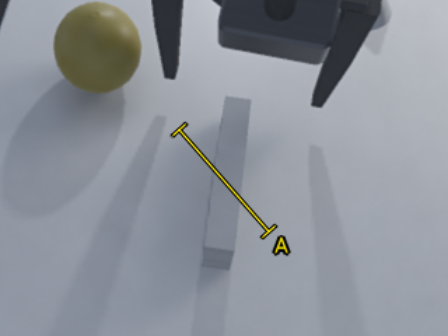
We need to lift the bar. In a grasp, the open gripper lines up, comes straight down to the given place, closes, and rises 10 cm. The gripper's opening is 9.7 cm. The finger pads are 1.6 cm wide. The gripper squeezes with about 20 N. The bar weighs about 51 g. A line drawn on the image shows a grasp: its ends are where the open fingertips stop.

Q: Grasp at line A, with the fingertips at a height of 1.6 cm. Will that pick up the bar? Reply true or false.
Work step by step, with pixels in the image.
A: Open fingertips: [179, 129] and [268, 231]
Way in: clear.
The fingers overlap it by 1.0 cm from their tips.
Width at the pads: 3.8 cm
Once gripped, the pads press on it head-on.
Weight: about 51 g
Center of mass: [227, 179], 0.6 cm horizontally from the middle of where it's gripped
The pads can hold that.
Answer: true
